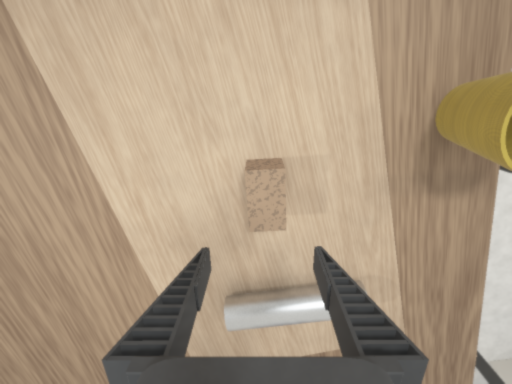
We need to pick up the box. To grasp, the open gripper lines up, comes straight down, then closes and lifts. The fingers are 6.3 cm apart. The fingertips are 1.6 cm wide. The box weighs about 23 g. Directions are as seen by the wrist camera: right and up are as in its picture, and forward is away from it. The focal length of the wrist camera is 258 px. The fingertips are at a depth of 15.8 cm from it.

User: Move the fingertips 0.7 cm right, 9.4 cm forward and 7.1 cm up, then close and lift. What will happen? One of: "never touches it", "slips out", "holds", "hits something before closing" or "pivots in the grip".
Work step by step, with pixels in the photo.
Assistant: Open fingertips: (234, 161) and (298, 160)
Their height above the table: 1.4 cm
Way in: clear.
The fingers overlap it by 2.7 cm from their tips.
Width at the pads: 3.5 cm
Once gripped, the pads press on it head-on.
Weight: about 23 g
Center of mass: (265, 193), 3.0 cm horizontally from the middle of where it's gripped
The pads can hold that.
Answer: holds

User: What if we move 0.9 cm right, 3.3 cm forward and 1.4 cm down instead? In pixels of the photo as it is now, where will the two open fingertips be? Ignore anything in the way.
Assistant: (230, 266) and (315, 265)
